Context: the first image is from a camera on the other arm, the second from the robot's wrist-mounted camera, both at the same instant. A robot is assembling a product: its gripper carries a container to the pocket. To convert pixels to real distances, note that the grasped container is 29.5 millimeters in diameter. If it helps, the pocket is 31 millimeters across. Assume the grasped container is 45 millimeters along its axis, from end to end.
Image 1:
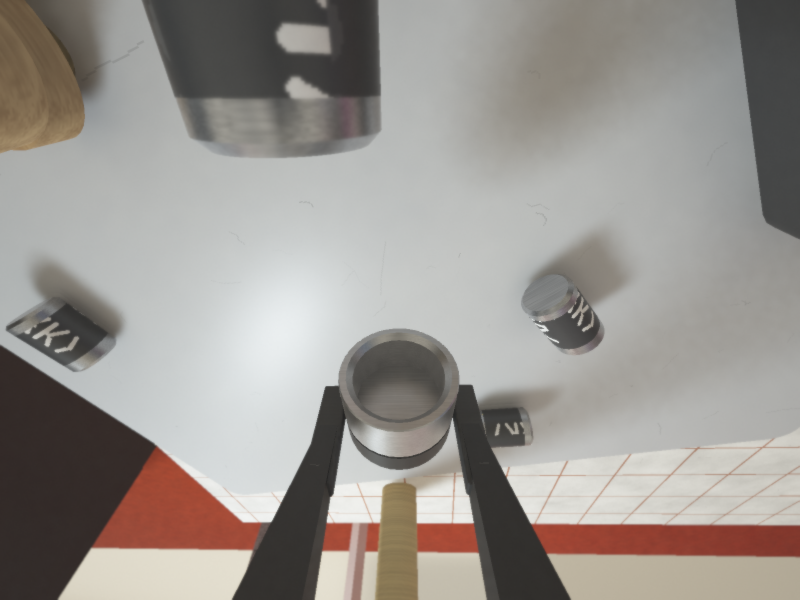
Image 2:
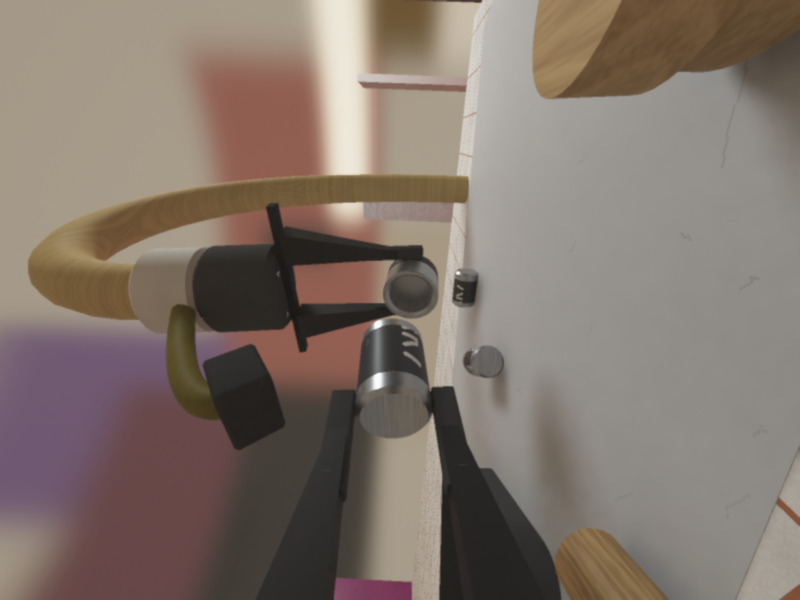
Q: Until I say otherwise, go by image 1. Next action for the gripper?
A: Tilt the container's back end 7.8° toward the camera, pivoting on its leading end. Move the container 17.7 mm right and 1.5 mm away from the camera. Then guide it straight in.
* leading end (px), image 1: (294, 143)
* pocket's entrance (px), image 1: (398, 372)
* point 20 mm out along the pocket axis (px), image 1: (398, 331)
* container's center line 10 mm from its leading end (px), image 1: (281, 69)
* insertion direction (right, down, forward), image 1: [0.00, 0.74, 0.67]
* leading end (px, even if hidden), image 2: (392, 340)
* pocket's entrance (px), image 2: (410, 296)
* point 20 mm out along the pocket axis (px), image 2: (408, 311)
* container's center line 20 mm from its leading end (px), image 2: (392, 369)
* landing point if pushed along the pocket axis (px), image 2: (404, 274)
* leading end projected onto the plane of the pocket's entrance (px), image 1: (345, 383)
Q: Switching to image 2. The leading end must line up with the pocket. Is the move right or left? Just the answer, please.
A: right
